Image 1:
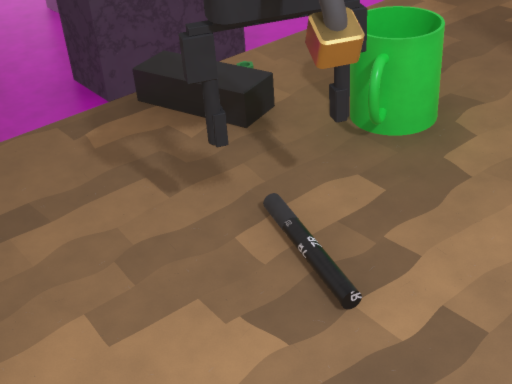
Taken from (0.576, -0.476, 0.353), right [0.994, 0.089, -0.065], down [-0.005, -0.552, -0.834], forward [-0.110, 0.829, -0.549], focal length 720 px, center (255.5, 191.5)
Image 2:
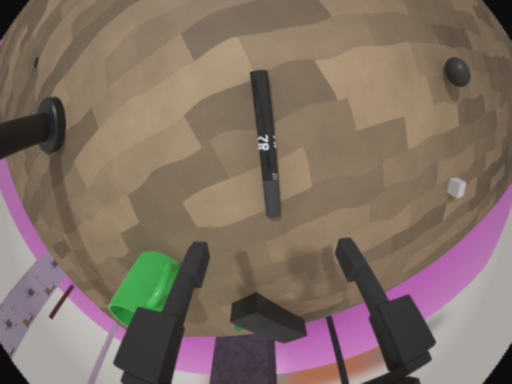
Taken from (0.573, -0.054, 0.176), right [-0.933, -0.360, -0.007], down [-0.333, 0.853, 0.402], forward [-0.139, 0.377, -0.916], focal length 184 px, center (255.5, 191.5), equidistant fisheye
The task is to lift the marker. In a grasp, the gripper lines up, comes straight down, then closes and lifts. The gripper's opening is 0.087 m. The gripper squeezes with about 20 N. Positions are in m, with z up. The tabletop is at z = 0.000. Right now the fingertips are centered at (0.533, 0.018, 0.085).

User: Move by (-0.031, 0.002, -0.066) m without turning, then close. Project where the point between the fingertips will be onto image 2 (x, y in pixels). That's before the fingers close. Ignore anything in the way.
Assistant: (295, 215)

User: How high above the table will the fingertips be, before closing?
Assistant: 0.019 m

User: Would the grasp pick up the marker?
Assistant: No.

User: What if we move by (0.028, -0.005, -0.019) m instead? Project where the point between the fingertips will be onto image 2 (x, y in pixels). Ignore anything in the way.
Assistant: (239, 216)

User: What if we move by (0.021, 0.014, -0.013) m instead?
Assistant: (238, 243)

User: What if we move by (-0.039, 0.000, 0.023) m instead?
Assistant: (330, 286)

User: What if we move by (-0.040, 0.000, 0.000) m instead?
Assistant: (323, 262)

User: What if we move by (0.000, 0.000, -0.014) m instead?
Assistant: (273, 237)

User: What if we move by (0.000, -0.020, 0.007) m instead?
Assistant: (289, 234)

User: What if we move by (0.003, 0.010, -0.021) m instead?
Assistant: (262, 240)

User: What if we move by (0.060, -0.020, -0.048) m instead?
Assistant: (210, 168)
